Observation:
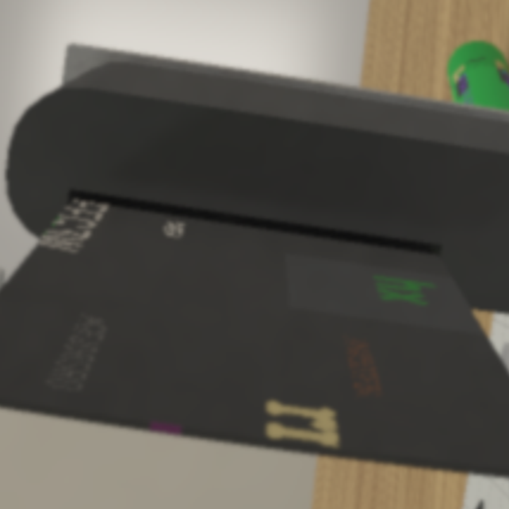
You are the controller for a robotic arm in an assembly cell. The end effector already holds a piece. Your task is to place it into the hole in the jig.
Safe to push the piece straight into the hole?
Yes. It's lined up and straight, so slide it straight in.
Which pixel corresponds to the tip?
[255, 231]
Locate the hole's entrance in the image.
[254, 227]
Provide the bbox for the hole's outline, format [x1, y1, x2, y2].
[66, 188, 442, 264]
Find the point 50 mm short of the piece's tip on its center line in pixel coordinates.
[252, 323]
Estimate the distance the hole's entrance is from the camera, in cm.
19.0 cm
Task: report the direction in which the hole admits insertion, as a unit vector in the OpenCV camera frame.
[-0.07, -0.16, 0.98]
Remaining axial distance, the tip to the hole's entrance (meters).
Unclear from nearly end-on: probably 0.0000 to 0.0090 m. A look from the side would settle it.
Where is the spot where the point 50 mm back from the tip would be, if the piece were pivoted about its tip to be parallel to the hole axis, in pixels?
[253, 322]
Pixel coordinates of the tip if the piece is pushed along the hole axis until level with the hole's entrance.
[255, 226]
